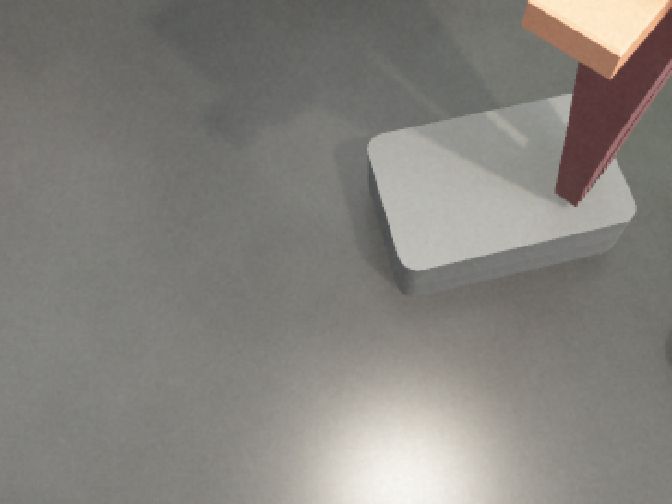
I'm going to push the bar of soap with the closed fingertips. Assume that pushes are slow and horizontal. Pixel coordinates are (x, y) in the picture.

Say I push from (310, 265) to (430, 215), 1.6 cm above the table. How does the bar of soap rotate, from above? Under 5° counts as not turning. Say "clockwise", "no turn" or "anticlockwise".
no turn
